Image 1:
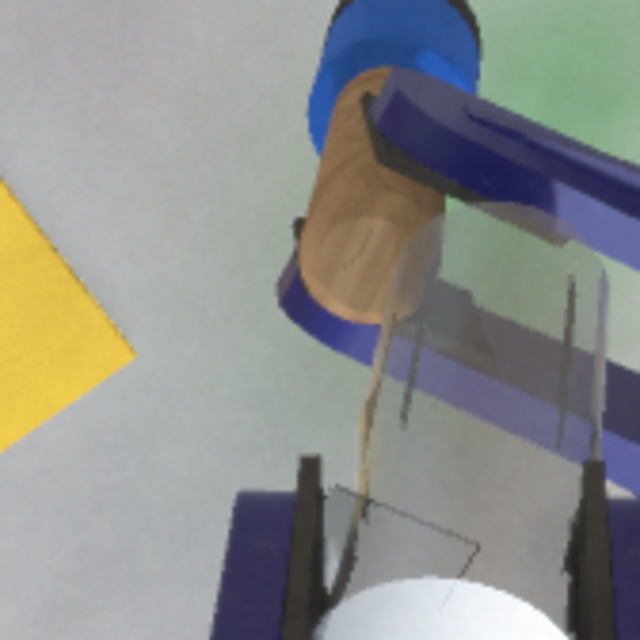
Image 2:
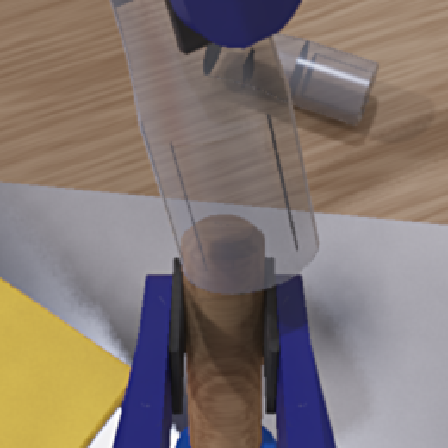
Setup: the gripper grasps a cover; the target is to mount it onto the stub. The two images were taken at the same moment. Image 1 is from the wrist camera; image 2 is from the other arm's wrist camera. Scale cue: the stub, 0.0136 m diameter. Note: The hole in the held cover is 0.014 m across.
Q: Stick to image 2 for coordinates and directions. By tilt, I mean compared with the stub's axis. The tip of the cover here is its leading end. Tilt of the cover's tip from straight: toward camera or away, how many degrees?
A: Away, 2°
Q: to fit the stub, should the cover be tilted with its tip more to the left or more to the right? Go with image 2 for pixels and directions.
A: left
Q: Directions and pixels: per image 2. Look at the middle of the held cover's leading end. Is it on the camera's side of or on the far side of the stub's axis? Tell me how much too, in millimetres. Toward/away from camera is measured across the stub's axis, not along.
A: 11.8 mm to the camera's side
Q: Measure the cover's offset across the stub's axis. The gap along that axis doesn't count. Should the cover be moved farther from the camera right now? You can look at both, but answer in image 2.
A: Yes
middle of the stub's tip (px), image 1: [368, 265]
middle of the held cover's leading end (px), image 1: [501, 295]
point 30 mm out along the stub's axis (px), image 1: [347, 398]
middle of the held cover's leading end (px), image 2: [250, 254]
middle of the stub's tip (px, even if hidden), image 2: [222, 228]
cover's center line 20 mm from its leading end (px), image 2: [220, 131]
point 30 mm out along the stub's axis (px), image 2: [220, 42]
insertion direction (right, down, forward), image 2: [0.01, 0.84, 0.54]
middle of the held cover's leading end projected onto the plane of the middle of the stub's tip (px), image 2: [250, 267]
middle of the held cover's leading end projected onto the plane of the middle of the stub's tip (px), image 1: [501, 286]
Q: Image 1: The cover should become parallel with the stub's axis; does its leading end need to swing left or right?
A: left
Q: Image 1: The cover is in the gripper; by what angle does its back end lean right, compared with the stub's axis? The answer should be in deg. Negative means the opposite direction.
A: -4
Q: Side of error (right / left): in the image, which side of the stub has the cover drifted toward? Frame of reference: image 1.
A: Right
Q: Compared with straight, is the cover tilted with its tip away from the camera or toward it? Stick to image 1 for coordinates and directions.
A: It's tilted with its tip toward the camera.
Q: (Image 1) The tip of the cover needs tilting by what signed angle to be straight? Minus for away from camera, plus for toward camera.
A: -12°
